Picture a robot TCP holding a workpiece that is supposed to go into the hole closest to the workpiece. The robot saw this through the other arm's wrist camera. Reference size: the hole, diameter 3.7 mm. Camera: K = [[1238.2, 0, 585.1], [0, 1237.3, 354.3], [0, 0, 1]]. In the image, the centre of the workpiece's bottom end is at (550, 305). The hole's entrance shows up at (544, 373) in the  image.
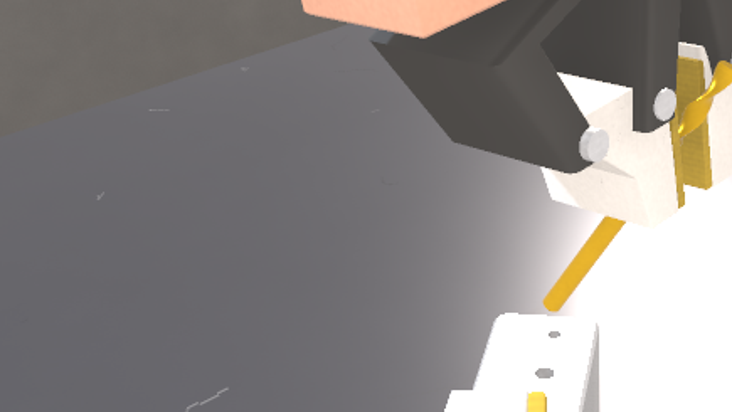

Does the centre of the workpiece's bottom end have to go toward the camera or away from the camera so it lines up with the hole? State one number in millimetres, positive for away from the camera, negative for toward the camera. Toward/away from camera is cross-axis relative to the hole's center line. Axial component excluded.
1.6
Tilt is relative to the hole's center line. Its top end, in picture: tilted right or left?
right
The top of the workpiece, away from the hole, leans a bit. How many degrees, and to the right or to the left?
30° to the right
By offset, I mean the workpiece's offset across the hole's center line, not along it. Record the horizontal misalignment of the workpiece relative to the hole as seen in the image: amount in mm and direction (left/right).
1.5 mm right
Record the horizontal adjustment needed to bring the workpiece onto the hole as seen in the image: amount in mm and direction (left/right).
1.5 mm left
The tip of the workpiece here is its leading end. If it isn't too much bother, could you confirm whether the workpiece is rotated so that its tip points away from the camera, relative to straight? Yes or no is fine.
Yes
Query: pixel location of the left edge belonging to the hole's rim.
(534, 373)
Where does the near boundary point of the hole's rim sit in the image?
(544, 379)
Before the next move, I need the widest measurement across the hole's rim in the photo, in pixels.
20
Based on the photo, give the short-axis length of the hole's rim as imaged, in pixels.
12
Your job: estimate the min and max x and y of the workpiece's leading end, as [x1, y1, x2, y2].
[541, 298, 559, 313]
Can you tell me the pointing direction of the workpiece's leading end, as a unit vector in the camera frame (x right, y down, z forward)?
[-0.49, 0.60, 0.63]
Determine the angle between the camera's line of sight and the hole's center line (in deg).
53
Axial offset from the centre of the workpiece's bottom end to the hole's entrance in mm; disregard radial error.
16.2 mm
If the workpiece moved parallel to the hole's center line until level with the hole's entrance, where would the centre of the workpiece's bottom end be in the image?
(553, 378)
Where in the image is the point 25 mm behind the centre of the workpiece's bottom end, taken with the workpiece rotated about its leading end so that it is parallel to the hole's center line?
(545, 181)
